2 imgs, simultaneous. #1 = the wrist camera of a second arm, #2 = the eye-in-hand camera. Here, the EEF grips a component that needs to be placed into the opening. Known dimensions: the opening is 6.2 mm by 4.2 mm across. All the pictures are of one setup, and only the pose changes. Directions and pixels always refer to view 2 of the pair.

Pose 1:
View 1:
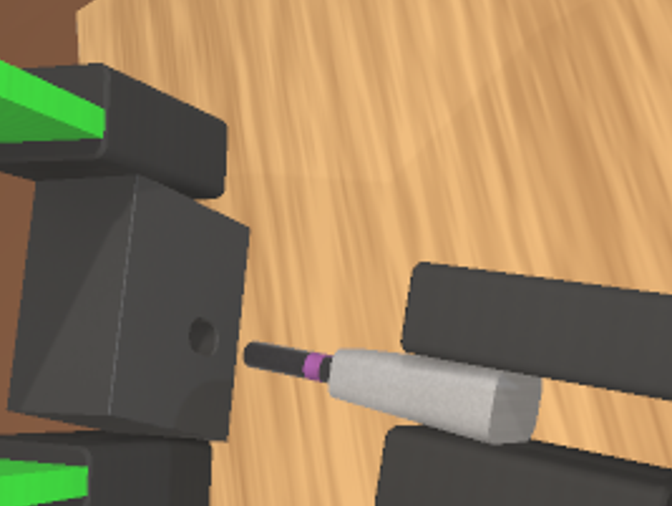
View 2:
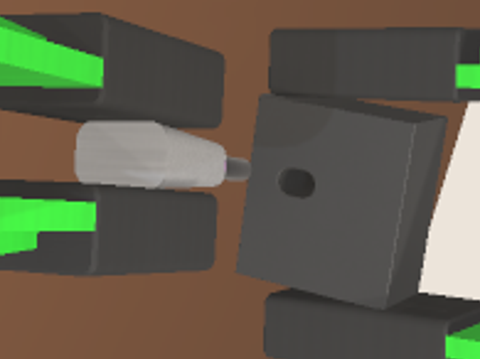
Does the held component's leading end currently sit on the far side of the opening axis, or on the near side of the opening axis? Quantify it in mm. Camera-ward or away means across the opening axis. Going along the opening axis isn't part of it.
8.6 mm to the far side
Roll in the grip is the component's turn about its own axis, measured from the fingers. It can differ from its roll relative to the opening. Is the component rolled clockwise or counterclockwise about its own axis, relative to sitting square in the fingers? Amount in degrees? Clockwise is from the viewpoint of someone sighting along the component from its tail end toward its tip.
0.0°
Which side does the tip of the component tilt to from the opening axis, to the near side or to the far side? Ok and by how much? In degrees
4.6° to the far side
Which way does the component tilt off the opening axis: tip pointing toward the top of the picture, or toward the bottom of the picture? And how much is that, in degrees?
7.8° down
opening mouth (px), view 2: [295, 183]
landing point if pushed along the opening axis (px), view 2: [241, 168]

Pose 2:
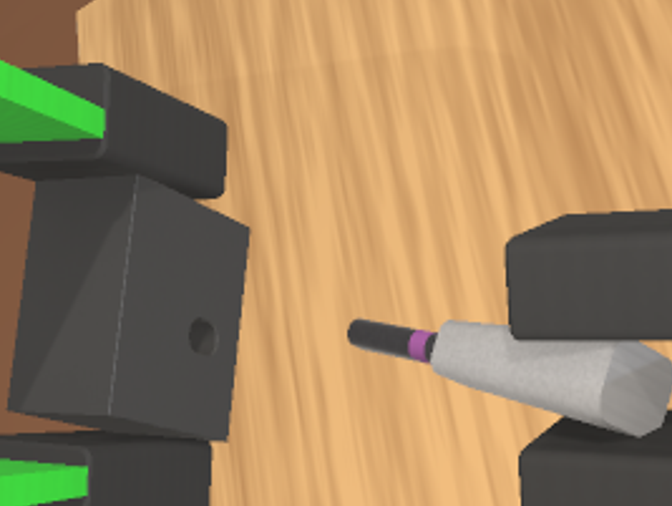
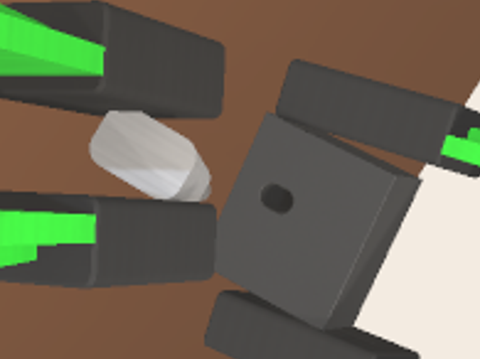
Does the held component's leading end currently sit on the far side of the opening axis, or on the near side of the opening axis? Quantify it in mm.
6.2 mm to the far side
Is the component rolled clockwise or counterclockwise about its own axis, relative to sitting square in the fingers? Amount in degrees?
27.4° clockwise
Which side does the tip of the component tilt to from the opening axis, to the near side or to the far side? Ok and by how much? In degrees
14.9° to the far side
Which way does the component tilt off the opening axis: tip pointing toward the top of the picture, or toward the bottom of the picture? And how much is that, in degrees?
6.1° down
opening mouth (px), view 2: [276, 198]
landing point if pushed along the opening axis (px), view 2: [243, 191]

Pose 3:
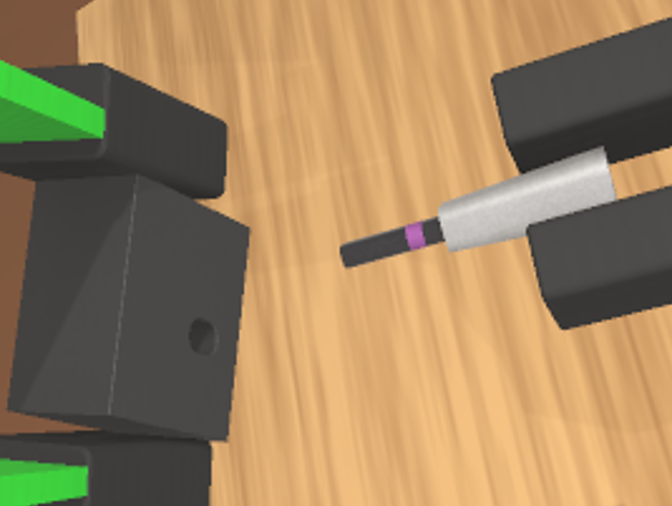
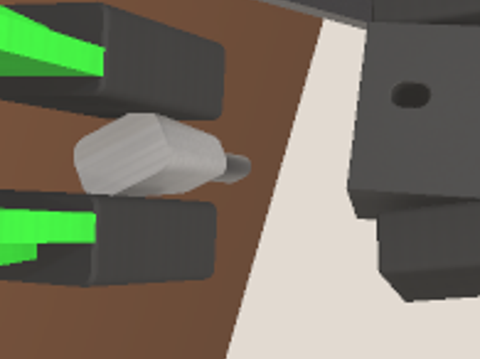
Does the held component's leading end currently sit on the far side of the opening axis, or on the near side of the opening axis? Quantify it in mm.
4.3 mm to the near side
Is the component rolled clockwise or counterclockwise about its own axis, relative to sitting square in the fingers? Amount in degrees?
26.0° counterclockwise
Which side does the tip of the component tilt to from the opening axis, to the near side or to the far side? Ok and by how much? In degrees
11.0° to the far side
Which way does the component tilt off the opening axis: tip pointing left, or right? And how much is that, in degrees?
17.1° right
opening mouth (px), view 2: [410, 94]
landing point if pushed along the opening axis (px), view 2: [243, 180]
